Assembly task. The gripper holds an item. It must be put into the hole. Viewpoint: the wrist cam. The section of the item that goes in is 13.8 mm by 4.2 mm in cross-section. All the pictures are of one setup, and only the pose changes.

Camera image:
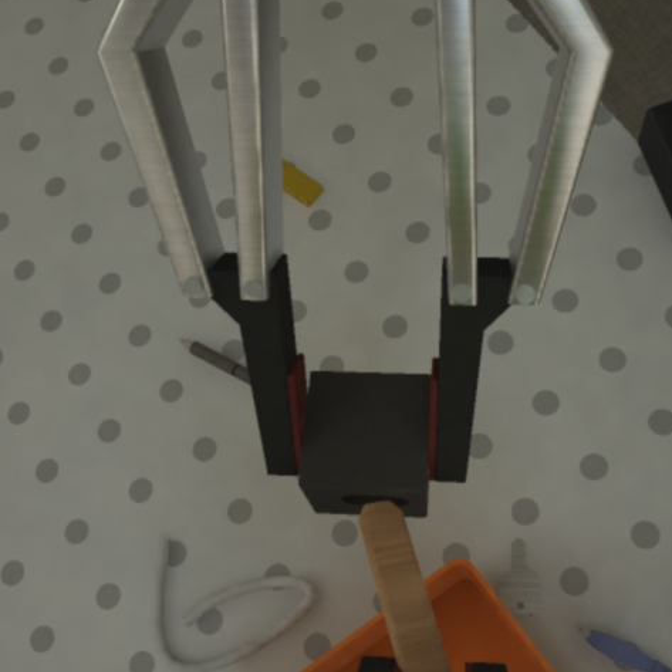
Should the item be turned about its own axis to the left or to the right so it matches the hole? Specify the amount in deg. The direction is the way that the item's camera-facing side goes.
20° left
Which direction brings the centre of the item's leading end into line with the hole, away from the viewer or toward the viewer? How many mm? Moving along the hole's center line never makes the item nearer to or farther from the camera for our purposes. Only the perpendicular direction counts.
2.2 mm away
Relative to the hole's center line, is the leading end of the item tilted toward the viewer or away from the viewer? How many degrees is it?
3° away
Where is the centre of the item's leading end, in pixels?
(376, 503)
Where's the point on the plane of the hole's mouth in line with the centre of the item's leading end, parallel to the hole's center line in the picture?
(377, 498)

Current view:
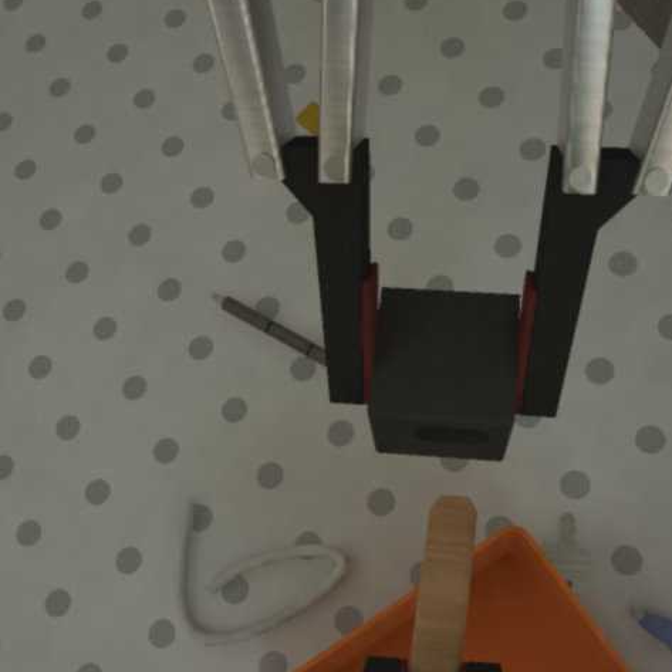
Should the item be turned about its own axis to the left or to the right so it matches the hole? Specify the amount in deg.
7° right
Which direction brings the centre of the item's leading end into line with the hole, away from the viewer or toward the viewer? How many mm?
23.6 mm toward
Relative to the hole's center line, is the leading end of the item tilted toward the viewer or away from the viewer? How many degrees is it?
0°
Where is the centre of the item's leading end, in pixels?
(455, 497)
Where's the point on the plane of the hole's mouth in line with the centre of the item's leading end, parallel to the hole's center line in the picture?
(457, 466)

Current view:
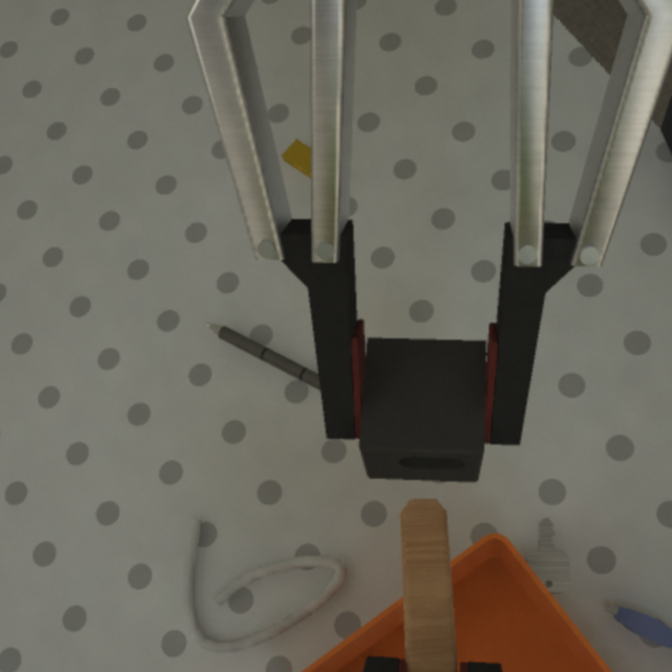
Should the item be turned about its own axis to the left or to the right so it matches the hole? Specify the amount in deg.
3° left
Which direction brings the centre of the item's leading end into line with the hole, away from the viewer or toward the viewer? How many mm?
0.7 mm away
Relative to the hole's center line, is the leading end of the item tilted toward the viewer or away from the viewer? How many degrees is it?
6° away
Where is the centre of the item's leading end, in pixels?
(422, 500)
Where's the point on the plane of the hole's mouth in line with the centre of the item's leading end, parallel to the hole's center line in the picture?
(424, 462)

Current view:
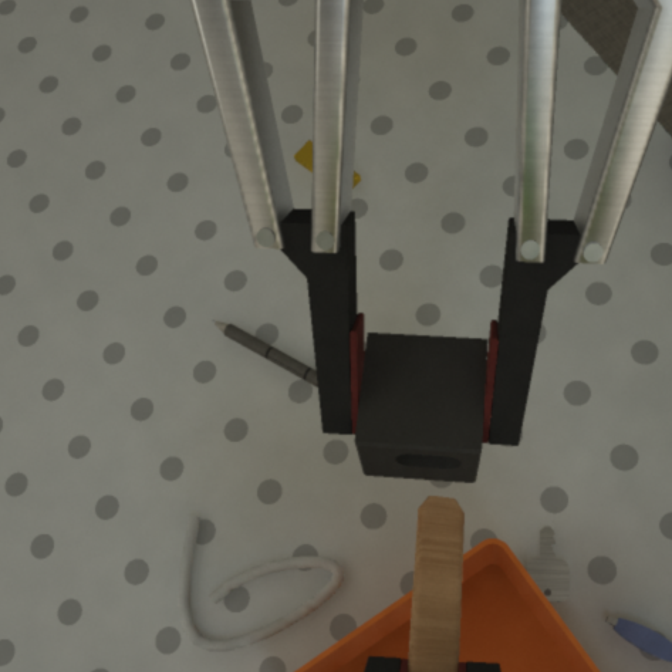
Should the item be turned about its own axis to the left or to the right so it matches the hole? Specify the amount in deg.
13° left
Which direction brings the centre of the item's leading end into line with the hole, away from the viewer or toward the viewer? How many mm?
0.1 mm toward
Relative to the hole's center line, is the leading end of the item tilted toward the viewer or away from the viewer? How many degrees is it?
2° away
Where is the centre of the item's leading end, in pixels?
(442, 498)
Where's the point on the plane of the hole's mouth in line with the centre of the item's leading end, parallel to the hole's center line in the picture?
(444, 463)

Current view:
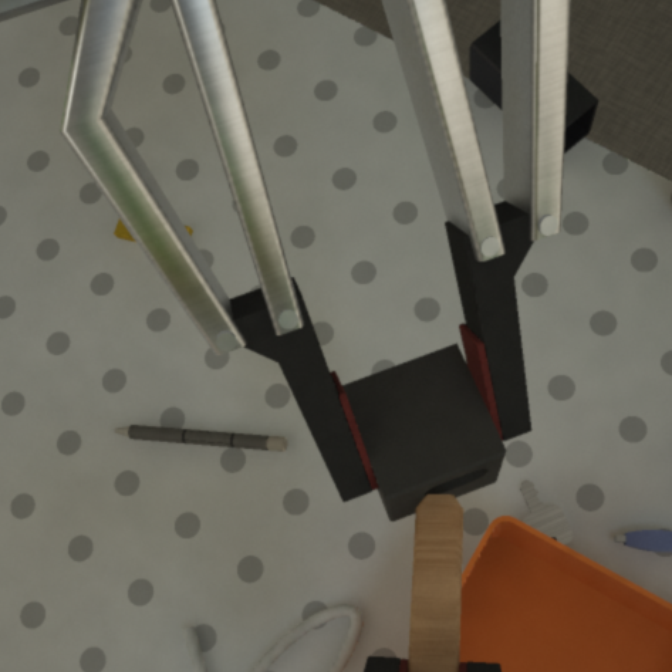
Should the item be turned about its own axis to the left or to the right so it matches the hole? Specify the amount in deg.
7° right
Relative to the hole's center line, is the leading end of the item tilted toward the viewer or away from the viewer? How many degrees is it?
5° away
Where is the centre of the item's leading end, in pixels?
(440, 495)
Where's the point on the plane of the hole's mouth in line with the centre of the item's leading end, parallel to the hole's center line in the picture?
(437, 490)

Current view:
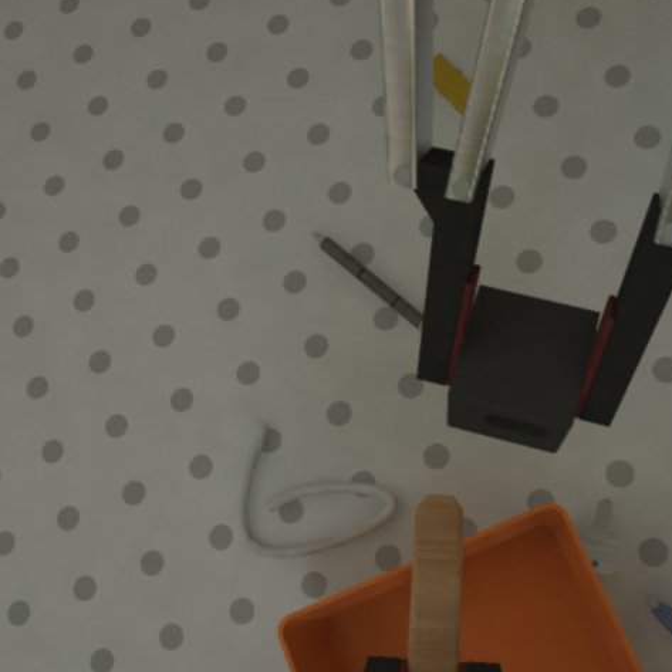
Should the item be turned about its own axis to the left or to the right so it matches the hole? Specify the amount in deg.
4° left
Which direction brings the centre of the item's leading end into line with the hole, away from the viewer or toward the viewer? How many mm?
2.3 mm away
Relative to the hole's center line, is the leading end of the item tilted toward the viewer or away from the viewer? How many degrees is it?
5° away
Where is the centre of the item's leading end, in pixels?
(439, 495)
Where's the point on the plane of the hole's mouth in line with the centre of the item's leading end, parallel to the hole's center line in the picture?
(464, 410)

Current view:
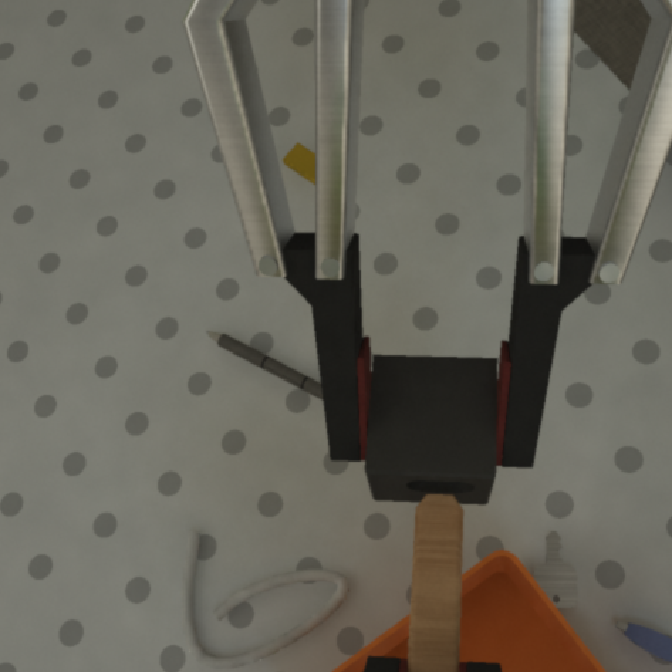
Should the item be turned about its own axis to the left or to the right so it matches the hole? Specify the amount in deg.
0°
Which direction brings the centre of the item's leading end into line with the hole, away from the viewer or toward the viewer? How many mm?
0.0 mm
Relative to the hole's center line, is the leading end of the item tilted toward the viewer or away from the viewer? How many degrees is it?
0°
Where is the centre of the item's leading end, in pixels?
(440, 495)
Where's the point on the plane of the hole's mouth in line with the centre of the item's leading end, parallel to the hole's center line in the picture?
(440, 486)

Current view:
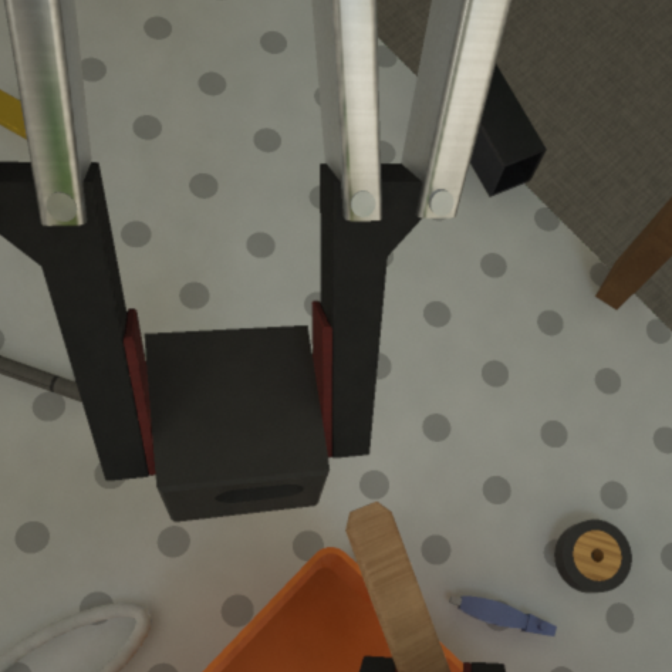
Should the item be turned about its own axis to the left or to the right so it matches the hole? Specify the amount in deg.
10° left
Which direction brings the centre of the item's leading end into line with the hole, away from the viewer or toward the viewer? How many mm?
21.0 mm toward
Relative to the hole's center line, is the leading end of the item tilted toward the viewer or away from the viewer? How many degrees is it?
16° toward
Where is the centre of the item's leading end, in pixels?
(363, 506)
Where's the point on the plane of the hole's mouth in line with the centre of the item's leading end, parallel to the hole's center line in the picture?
(362, 501)
